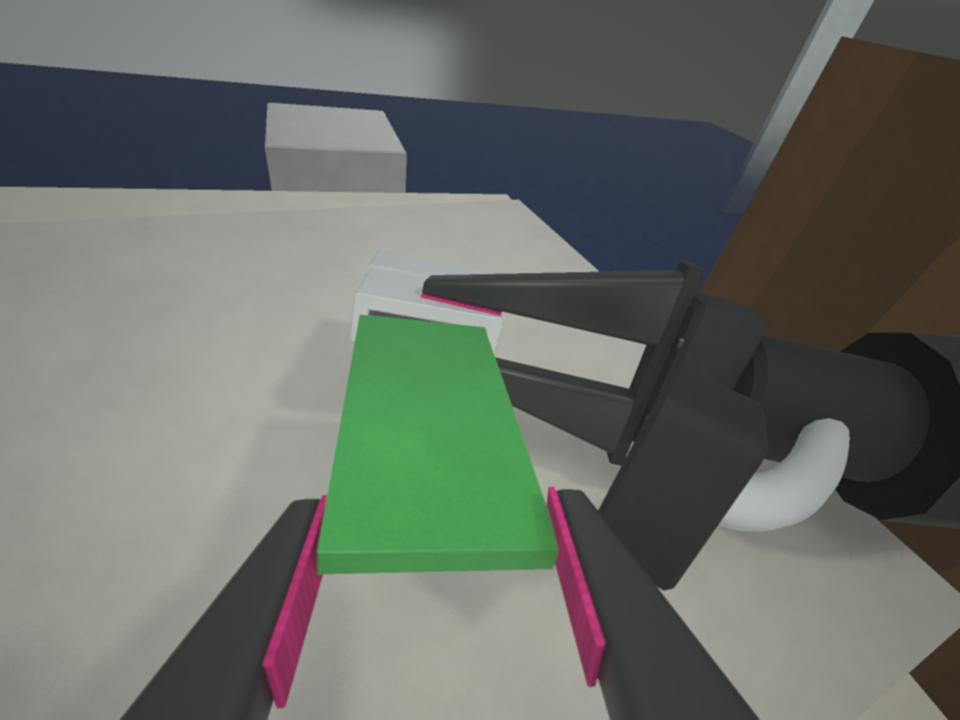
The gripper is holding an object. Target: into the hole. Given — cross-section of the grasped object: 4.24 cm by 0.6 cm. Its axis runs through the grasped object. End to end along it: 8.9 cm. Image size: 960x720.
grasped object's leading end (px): (422, 328)
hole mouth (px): (426, 329)
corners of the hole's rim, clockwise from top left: (368, 310), (485, 330), (481, 348), (366, 329)
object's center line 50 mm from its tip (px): (431, 420)
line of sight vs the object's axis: 27°
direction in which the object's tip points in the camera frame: [-0.15, -0.52, 0.84]
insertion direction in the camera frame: [-0.07, -0.43, 0.90]
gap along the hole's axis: 14.7 mm
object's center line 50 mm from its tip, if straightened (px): (413, 403)
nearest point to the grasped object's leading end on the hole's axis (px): (425, 345)
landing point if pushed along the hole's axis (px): (424, 314)
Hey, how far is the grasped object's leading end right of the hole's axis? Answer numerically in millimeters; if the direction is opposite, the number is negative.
-1.4
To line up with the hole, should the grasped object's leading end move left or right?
right
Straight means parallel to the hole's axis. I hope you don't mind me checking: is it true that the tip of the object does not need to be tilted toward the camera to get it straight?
Yes
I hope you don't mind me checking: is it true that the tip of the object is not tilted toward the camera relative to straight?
No
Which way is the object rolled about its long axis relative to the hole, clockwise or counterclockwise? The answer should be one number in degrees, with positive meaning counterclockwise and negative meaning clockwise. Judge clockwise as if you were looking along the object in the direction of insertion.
2
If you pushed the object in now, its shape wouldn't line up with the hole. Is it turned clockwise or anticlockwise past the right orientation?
It's turned anticlockwise past it.
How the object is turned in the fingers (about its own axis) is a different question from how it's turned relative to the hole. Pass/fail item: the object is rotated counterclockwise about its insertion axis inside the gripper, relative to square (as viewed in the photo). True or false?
False
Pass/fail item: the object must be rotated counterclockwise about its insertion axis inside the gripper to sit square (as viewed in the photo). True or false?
True
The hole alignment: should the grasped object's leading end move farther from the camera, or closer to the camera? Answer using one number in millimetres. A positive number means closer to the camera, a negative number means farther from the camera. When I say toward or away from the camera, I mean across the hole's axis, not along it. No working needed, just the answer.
-6.2
